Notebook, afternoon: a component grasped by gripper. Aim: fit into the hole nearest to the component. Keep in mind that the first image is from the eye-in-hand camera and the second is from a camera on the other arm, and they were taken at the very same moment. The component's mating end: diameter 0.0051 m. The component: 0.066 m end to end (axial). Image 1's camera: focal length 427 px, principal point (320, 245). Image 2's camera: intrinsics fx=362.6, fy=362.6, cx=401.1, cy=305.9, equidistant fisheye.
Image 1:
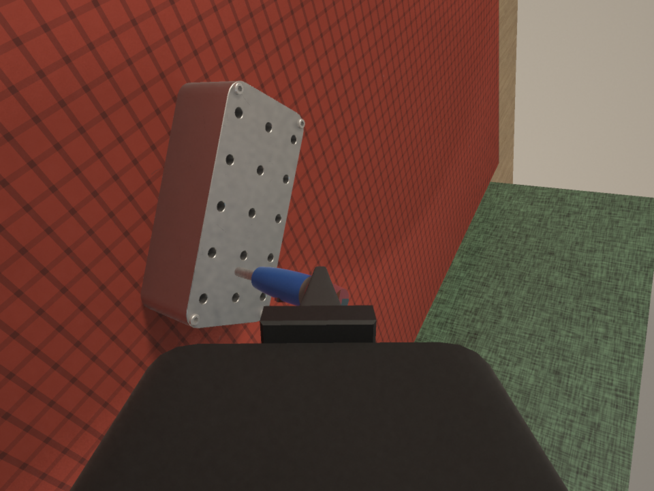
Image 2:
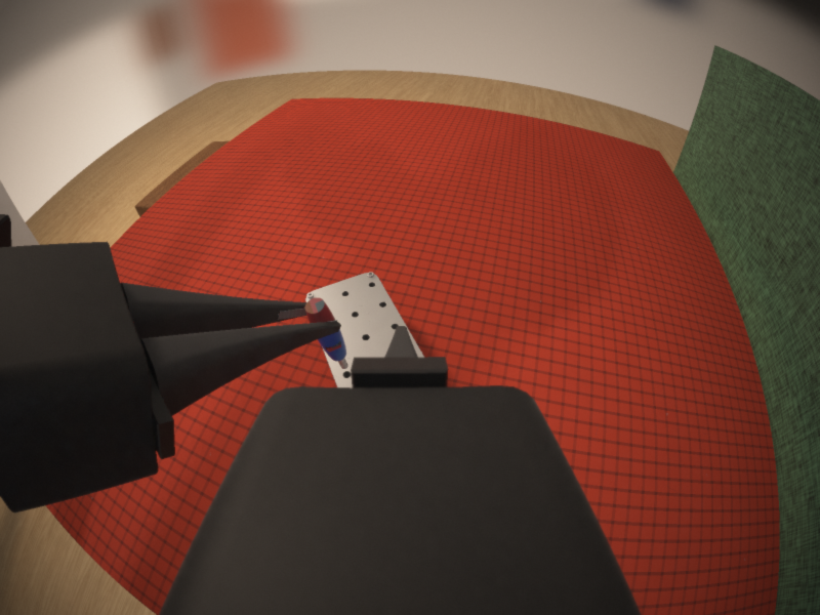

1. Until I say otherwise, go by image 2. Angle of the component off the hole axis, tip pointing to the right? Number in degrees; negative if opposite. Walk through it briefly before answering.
Tip at (344, 366)
50 mm back along its center line: (323, 323)
If it were straight, that would be at (331, 321)
The difference has a component of 8.4 px to the left
At about 1.74 px/mm, that's 8.4 / 1.74 = 4.8 mm
Its tail end leans asin(4.8 / 50) = 6° that way, so its tip points to the right
Final answer: +6

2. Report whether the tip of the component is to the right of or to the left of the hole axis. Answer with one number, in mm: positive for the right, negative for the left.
+0.2

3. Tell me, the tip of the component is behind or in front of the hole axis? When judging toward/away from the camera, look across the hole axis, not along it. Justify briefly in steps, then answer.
Image 2: tip at (344, 366), hole at (346, 374)
Image 1: tip at (238, 271), hole at (212, 252)
Let g be the gap along the axis, d the offset away from image 2's camera, and s the offset to the right in image 2
s ≈ 0.2 mm
In image 2 it looks 6.0 mm out along the axis: 0.51 g + 0.86 d = 6.0
In image 1 it looks 15.1 mm out along the axis: 0.69 g - 0.04 d + 0.72 s = 15.1
Solving: g = 21.3 mm, d = -5.7 mm
Final answer: In front
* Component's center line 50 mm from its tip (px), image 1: (311, 292)
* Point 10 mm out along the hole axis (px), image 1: (225, 256)
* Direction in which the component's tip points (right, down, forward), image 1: [-0.77, -0.15, 0.62]
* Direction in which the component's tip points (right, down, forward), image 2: [0.12, 0.62, 0.77]
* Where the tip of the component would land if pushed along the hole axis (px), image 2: (349, 380)
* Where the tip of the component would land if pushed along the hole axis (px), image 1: (210, 263)
